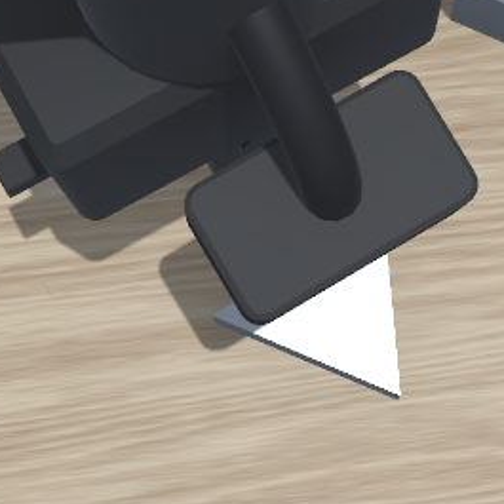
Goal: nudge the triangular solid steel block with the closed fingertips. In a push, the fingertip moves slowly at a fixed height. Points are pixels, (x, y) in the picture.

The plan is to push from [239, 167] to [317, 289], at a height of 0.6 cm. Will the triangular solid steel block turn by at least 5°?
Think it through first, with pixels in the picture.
In the picture, it goes mostly down.
The center of mass is at [331, 310].
The push's line passes through the center of mass.
Pushing down, through the center of mass, slides it with almost no turn.
Answer: No
